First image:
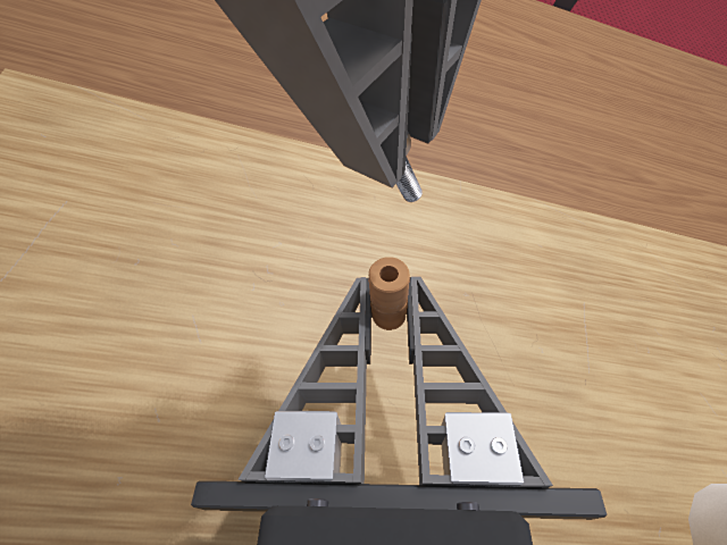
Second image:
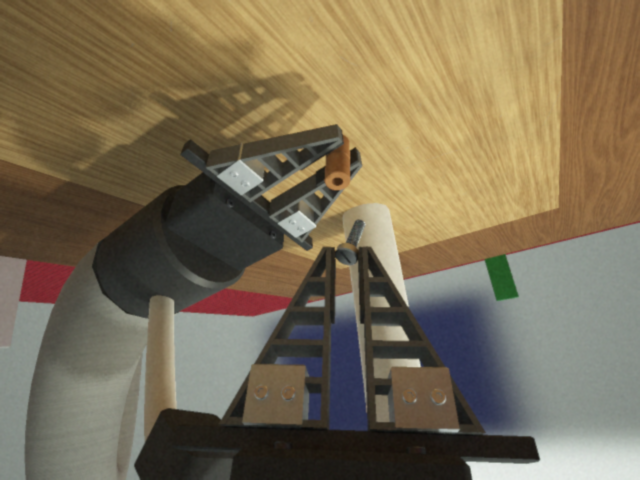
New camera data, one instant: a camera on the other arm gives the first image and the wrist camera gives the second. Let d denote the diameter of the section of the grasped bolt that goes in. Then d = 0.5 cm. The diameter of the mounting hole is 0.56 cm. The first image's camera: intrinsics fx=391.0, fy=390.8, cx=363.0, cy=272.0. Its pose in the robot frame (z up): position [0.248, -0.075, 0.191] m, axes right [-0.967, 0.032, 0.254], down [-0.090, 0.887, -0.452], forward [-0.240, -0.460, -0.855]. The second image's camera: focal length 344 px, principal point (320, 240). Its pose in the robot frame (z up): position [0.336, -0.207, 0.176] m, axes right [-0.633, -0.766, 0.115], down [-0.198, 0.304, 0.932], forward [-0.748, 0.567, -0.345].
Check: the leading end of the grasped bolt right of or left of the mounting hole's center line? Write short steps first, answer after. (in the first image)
Tip at (412, 194), mounting hole at (389, 273)
Gap along the axis ≈ 25.3 mm
Pushed straight in, it lands at (408, 250)
Its miss has a component of 18.6 px right
Scale that way ≈ 3.34 px/mm
Offset = 18.6 / 3.34 = 5.6 mm
Answer: right

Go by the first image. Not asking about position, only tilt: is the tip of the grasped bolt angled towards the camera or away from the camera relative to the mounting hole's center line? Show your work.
Tip at (412, 194)
10 mm back along its center line: (401, 171)
If it were straight, that would be at (415, 164)
The difference has a component of 5.0 px towards the camera
At about 3.17 px/mm, that's 5.0 / 3.17 = 1.6 mm
Its rear end leans asin(1.6 / 10) = 9° that way, so its tip points away from the camera
Answer: away

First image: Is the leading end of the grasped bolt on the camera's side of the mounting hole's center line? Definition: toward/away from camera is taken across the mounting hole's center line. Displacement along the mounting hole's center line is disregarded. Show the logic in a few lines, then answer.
The first image: tip at (412, 194), mounting hole at (389, 273)
The second image: tip at (360, 223), mounting hole at (337, 181)
Let g be the gap along the axis, d the offset away from the first image's camera, and s the offset to the right in the first image
s ≈ 5.6 mm
In the first image it looks 19.9 mm out along the axis: 0.51 g + 0.86 d - 0.04 s = 19.9
In the second image it looks 17.9 mm out along the axis: 0.7 g - 0.38 d + 0.61 s = 17.9
Solving: g = 25.3 mm, d = 8.4 mm
Answer: no

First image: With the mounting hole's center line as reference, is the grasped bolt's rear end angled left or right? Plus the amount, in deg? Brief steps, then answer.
Tip at (412, 194)
10 mm back along its center line: (401, 171)
If it were straight, that would be at (415, 164)
The difference has a component of 13.6 px left
At about 4.41 px/mm, that's 13.6 / 4.41 = 3.1 mm
Its rear end leans asin(3.1 / 10) = 18° that way, so its tip points right
Answer: left, 18°
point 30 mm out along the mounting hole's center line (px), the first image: (388, 207)
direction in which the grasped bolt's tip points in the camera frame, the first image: [0.37, 0.36, 0.86]
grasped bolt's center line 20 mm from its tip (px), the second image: (347, 254)
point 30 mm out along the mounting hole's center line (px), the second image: (336, 231)
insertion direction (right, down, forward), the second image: [0.04, -0.81, 0.59]
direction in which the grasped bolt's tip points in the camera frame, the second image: [0.34, -0.65, 0.68]
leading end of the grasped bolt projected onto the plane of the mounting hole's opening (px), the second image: (358, 182)

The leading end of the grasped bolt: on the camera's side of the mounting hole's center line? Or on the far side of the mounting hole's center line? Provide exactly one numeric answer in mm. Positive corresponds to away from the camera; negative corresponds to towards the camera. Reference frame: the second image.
0.8
